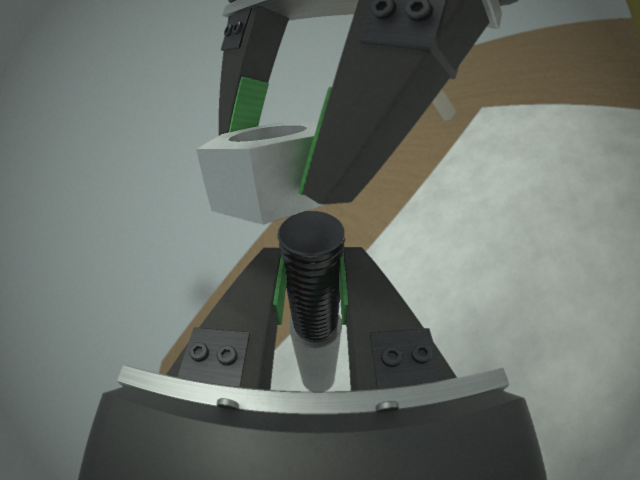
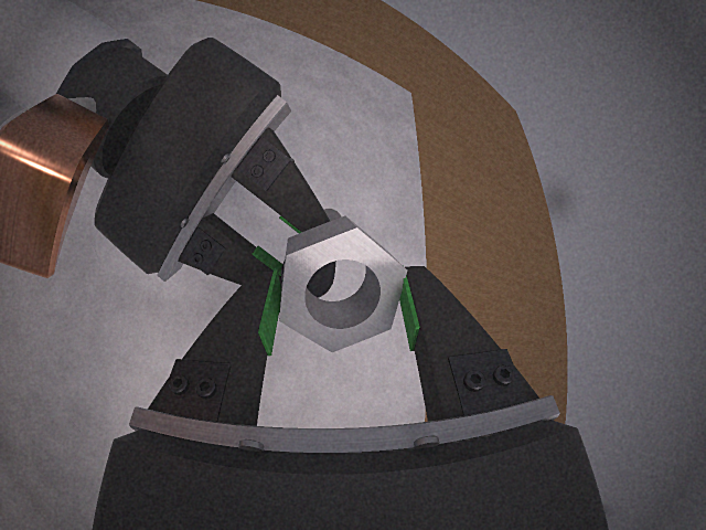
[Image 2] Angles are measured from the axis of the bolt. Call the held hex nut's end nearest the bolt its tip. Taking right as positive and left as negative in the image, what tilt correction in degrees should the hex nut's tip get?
10°

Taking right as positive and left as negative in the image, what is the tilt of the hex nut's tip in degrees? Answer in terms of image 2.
-10°

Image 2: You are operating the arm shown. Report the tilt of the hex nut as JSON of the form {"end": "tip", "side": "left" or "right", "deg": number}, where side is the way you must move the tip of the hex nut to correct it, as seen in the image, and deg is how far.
{"end": "tip", "side": "right", "deg": 10}

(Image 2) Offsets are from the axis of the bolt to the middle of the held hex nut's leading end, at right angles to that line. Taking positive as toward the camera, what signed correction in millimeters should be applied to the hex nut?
-8.0 mm

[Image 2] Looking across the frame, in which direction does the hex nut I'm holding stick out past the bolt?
To the right.

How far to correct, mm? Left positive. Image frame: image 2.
10.4 mm

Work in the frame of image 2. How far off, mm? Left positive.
-10.4 mm
